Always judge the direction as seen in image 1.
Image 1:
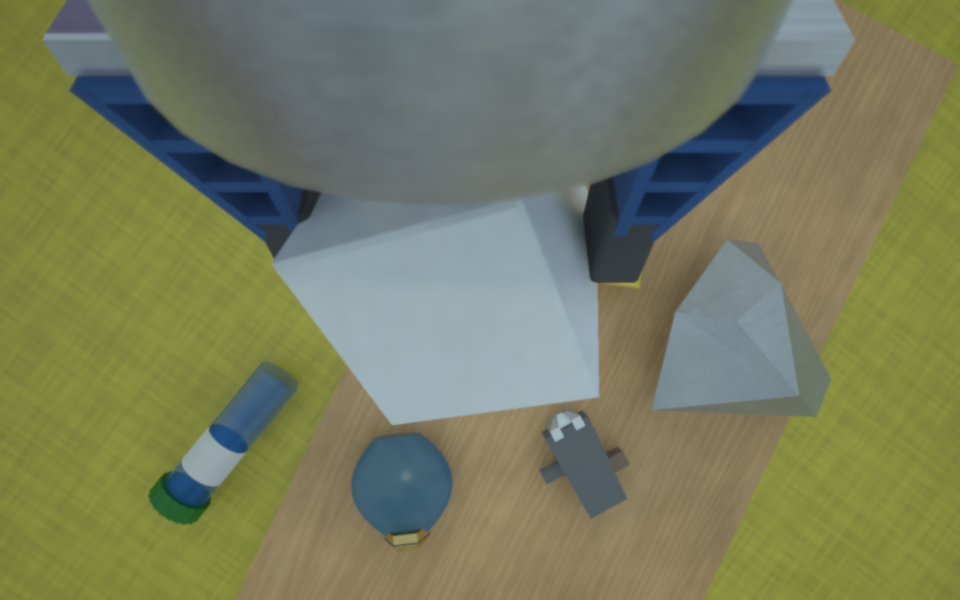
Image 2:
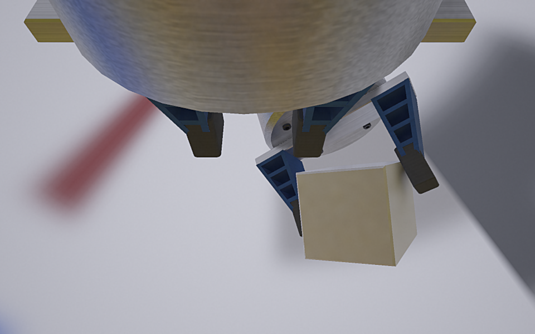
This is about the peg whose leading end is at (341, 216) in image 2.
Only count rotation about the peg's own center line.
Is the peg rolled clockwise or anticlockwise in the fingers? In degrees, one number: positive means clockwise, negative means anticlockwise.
-22
